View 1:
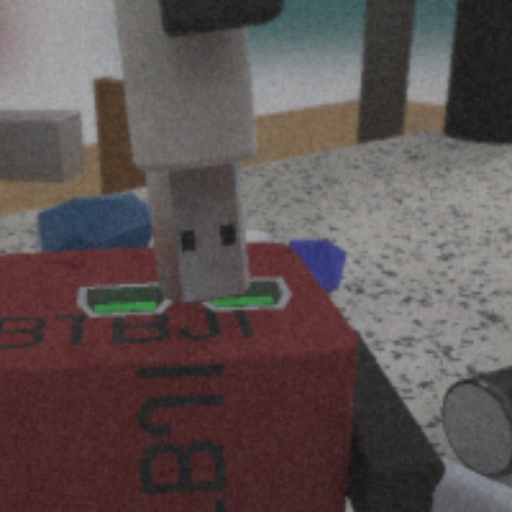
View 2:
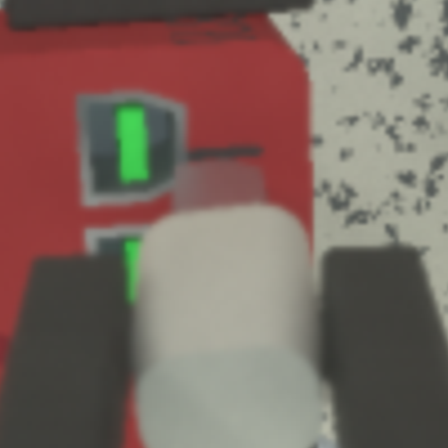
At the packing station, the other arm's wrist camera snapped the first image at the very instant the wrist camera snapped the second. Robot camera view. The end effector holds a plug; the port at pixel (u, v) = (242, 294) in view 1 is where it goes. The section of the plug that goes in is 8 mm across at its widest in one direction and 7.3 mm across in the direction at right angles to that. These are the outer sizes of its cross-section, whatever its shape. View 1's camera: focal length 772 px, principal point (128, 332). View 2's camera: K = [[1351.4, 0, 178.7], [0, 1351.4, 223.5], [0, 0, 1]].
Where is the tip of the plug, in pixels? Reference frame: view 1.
(206, 291)
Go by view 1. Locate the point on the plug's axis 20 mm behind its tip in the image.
(183, 67)
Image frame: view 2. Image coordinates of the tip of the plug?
(223, 201)
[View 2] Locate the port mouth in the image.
(133, 147)
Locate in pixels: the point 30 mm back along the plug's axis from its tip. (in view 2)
(228, 387)
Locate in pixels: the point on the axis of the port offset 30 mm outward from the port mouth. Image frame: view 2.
(157, 279)
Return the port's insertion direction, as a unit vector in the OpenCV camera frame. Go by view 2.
[-0.08, -0.34, 0.94]
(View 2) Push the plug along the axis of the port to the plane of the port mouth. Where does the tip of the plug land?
(219, 190)
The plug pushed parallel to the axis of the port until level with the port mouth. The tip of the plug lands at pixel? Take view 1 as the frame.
(206, 322)
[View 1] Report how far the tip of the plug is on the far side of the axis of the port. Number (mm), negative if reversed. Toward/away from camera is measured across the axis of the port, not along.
-7.8
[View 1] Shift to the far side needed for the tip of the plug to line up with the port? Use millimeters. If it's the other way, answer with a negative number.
7.8
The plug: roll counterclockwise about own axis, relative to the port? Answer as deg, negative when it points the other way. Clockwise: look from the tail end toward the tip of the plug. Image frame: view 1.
5
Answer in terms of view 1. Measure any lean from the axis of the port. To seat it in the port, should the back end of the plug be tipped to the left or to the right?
right
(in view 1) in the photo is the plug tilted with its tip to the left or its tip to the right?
right
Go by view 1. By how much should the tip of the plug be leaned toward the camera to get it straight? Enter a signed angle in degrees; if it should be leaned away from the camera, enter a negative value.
-5°
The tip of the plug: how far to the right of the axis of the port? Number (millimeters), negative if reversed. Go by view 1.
-3.5
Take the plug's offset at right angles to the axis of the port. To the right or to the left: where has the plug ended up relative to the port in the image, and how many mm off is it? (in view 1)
To the left, 3.5 mm
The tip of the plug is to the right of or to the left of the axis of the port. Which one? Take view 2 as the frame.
right
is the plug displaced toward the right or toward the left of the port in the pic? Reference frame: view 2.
toward the right
